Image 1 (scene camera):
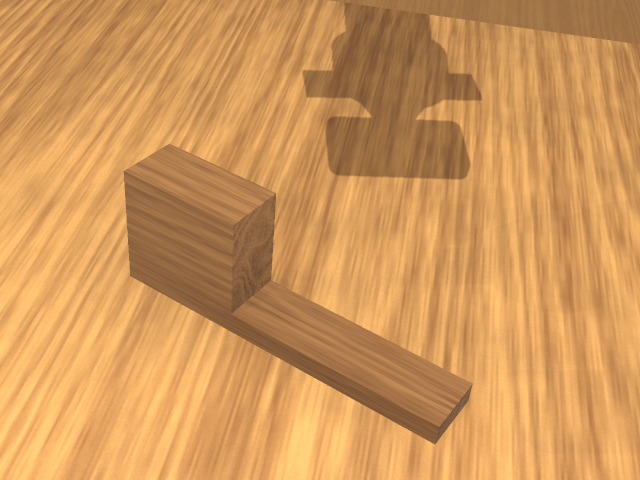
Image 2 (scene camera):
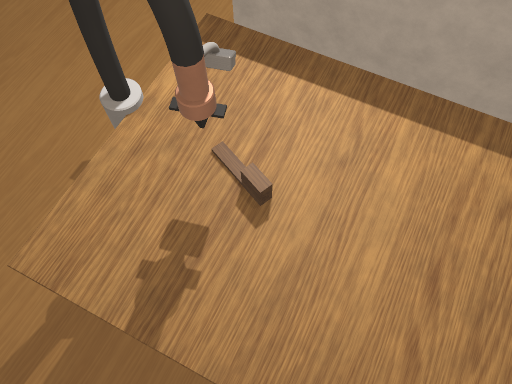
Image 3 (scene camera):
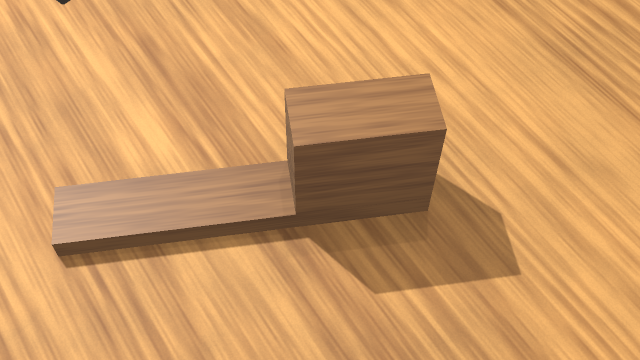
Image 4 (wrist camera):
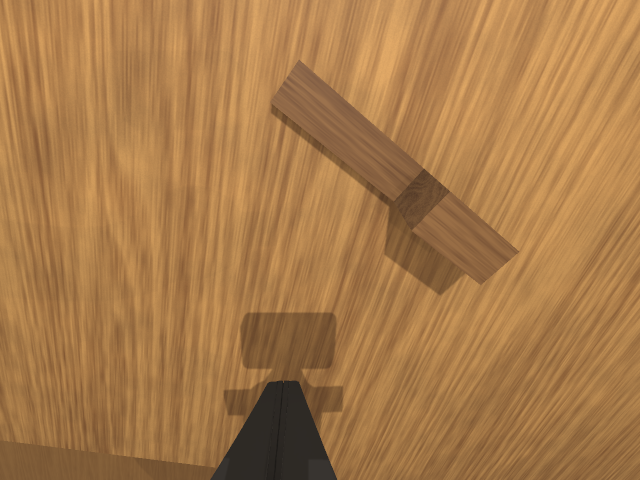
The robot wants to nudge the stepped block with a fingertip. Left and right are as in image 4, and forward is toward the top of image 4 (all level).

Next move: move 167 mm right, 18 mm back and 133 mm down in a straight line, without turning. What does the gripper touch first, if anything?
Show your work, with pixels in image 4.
Path of the gripper's tip: (284, 385) to (565, 230)
Height above the table: 167 mm to 34 mm
Nothing is in the way.
Answer: Nothing
